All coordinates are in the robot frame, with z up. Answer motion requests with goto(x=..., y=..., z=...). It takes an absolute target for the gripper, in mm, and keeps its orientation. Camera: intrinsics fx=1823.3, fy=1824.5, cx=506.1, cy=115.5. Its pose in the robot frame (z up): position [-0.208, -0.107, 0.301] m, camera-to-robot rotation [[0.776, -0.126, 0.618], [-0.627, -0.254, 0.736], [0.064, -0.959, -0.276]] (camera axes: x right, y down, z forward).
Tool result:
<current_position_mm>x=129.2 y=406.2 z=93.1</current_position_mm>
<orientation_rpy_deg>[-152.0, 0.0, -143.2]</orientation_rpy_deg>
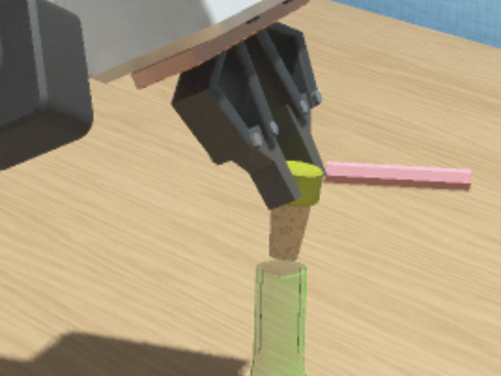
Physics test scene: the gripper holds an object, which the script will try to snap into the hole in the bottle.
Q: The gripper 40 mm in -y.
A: goto(x=129.2, y=366.2, z=93.1)
